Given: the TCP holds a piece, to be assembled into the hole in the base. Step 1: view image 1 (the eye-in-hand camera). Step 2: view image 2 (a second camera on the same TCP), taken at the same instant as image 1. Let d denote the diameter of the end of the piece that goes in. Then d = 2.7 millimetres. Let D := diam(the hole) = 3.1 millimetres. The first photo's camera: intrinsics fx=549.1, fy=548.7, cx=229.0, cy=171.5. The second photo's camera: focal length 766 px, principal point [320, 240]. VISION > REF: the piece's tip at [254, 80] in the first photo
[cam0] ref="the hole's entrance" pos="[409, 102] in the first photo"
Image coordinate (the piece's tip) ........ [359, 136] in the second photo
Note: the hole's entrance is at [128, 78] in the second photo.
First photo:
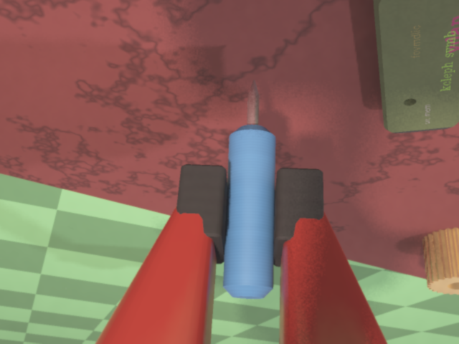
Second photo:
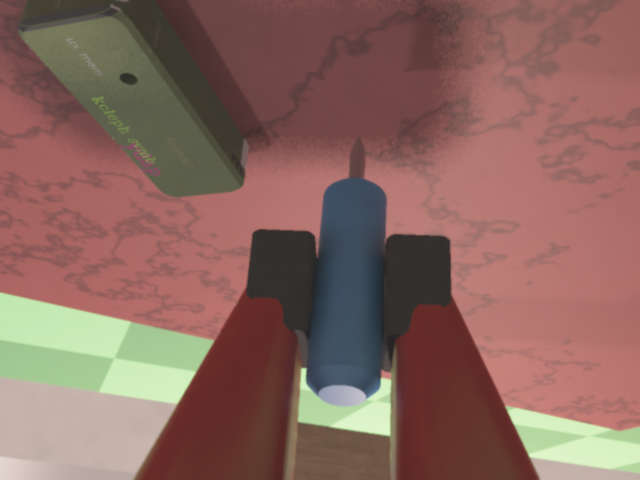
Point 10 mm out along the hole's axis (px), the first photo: [413, 136]
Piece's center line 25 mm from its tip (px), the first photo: [251, 181]
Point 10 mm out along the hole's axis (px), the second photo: [118, 127]
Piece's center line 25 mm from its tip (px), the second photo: [351, 249]
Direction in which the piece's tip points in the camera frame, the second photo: [0.08, -0.79, 0.60]
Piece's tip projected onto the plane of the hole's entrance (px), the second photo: [359, 124]
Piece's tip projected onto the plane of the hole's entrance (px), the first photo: [254, 70]
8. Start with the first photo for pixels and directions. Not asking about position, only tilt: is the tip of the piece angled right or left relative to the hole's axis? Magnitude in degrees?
1 degree right
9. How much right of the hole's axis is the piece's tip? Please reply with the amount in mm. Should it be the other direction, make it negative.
-37.0
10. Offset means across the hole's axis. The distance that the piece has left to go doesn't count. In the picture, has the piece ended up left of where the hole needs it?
Yes
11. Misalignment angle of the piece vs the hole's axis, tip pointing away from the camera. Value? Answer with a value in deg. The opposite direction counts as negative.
-10
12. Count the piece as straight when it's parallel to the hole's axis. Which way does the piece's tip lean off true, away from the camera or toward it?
Toward
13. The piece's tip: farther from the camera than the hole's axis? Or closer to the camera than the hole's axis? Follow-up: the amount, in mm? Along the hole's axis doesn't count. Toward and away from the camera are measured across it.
16.9 mm closer
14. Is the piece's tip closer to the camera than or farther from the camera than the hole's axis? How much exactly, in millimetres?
16.9 mm closer
